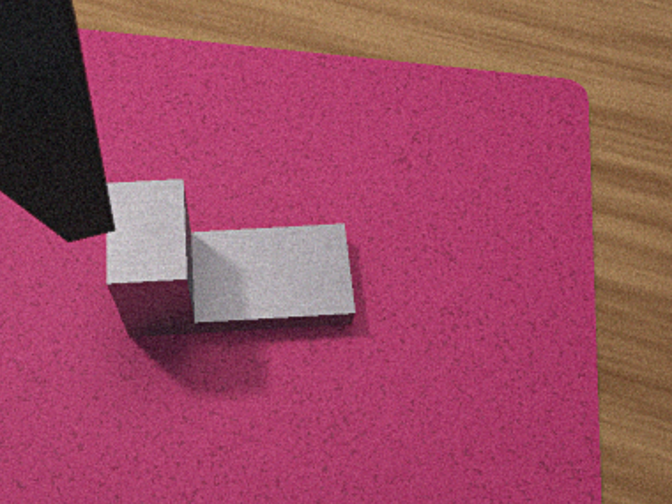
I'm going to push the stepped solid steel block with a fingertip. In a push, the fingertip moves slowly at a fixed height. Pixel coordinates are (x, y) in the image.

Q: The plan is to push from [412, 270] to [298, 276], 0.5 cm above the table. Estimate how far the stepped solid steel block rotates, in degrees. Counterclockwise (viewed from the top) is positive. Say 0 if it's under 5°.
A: 0
